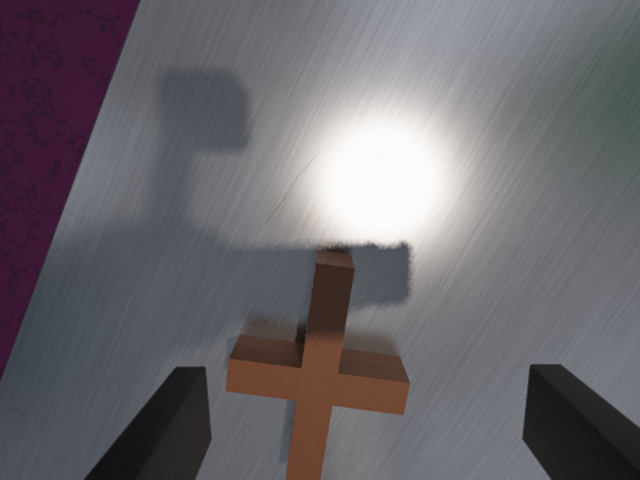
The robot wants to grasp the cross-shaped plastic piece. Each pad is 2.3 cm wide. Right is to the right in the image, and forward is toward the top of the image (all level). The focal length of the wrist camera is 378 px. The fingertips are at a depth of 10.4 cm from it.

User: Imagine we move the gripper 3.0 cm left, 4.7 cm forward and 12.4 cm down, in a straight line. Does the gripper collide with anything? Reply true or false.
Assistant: false

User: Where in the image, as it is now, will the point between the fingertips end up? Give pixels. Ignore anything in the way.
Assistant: [293, 194]

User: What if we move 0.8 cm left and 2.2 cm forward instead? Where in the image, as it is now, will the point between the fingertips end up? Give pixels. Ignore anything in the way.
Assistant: [335, 327]

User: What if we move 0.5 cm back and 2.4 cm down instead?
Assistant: [358, 371]
